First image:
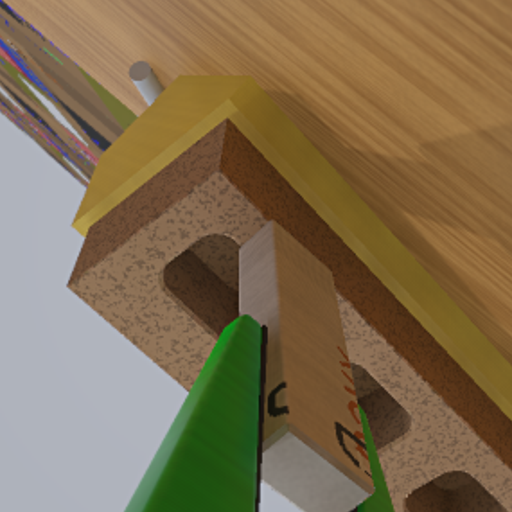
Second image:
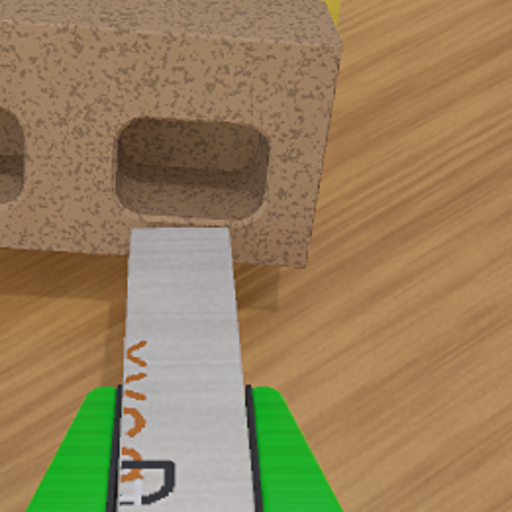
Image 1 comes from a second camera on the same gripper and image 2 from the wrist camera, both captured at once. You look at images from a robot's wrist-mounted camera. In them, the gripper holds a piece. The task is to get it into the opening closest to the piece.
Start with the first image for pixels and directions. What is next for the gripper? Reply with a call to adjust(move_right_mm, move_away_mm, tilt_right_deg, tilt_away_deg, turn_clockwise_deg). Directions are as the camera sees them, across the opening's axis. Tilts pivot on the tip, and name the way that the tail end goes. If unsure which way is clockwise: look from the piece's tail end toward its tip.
adjust(-9.0, 7.6, -3, 5, 4)
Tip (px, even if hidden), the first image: [285, 260]
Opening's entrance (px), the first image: [228, 293]
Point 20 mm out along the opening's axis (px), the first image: [219, 370]
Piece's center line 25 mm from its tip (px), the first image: [294, 344]
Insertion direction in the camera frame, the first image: [0.00, -0.51, 0.86]
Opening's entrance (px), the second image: [191, 173]
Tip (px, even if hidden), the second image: [179, 247]
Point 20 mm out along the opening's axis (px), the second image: [192, 245]
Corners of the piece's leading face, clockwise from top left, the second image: [134, 229], [224, 228], [223, 265], [136, 266]
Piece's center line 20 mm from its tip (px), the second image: [181, 338]
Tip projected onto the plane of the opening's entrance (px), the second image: [179, 245]
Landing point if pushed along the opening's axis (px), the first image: [285, 258]
